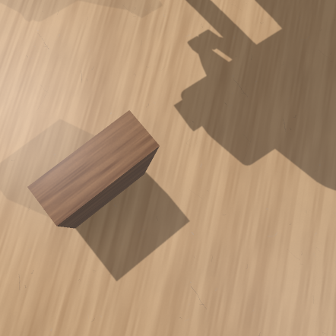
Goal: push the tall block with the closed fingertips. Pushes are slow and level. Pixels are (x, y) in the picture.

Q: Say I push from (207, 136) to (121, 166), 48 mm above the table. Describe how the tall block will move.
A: It slides along with almost no turn.
